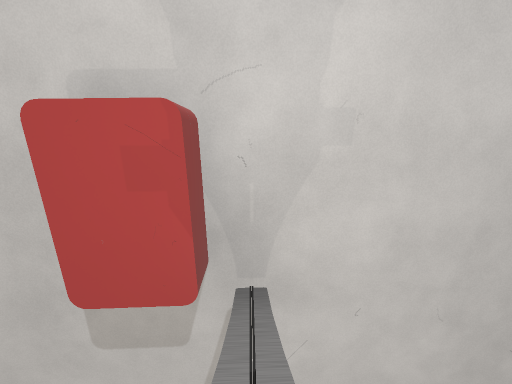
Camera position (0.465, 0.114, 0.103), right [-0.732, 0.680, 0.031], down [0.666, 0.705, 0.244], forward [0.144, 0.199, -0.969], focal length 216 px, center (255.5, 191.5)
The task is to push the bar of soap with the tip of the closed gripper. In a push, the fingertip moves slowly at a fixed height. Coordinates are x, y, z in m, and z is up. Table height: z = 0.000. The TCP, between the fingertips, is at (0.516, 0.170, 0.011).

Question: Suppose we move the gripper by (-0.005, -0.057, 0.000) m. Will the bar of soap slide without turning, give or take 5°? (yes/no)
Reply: yes

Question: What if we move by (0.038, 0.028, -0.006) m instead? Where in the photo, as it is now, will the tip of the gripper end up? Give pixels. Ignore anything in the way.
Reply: (237, 355)
